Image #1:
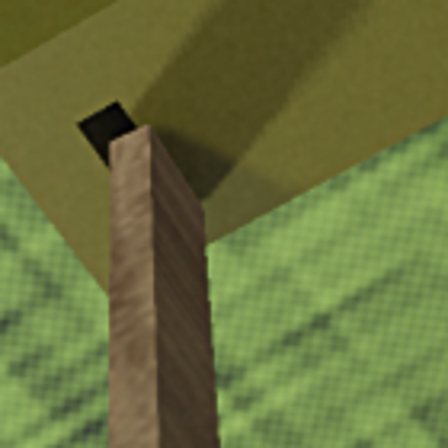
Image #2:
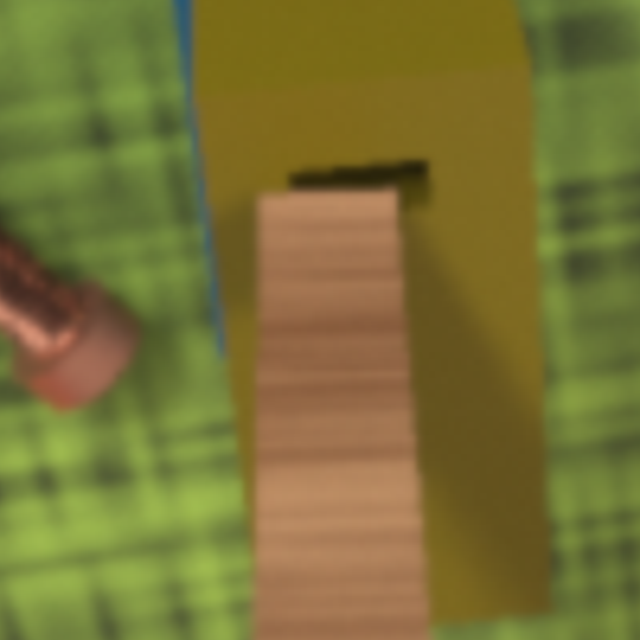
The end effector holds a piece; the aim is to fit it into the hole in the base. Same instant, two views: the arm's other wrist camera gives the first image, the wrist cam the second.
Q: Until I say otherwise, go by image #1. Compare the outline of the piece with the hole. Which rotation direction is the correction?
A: Counterclockwise
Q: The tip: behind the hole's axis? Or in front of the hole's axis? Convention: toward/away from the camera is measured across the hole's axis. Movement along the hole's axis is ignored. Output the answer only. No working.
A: behind
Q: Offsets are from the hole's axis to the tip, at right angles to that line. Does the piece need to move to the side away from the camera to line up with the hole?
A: No
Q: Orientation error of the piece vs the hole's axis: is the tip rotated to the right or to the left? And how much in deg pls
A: 0 degrees
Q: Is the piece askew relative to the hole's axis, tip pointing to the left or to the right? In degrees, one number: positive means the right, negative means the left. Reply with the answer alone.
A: 0
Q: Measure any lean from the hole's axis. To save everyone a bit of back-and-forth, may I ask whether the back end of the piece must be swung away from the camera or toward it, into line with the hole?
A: Toward
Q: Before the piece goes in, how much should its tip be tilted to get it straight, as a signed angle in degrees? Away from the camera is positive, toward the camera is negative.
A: +2°
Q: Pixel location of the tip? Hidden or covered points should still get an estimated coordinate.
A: (157, 173)
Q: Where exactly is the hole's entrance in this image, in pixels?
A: (128, 156)
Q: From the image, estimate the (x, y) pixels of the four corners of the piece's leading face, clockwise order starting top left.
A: (117, 141), (146, 127), (196, 203), (167, 217)
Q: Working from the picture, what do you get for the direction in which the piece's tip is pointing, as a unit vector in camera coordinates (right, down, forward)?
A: [-0.03, -0.51, 0.86]
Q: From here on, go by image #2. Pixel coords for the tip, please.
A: (328, 210)
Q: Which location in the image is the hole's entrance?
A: (360, 190)
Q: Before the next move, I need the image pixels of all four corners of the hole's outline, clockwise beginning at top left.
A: (287, 172), (429, 158), (432, 207), (292, 220)
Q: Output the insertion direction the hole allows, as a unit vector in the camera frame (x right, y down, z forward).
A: [-0.07, -0.53, 0.85]
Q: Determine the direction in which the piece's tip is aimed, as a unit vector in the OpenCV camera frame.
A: [-0.03, -0.51, 0.86]
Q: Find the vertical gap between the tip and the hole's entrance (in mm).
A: 0.3
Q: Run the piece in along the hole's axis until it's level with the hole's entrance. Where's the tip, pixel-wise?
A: (327, 208)
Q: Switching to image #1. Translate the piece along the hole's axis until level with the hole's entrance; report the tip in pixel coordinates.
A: (157, 171)
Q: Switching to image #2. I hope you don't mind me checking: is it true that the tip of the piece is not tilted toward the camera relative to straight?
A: Yes
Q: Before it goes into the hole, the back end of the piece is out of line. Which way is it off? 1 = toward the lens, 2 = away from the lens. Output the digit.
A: 1
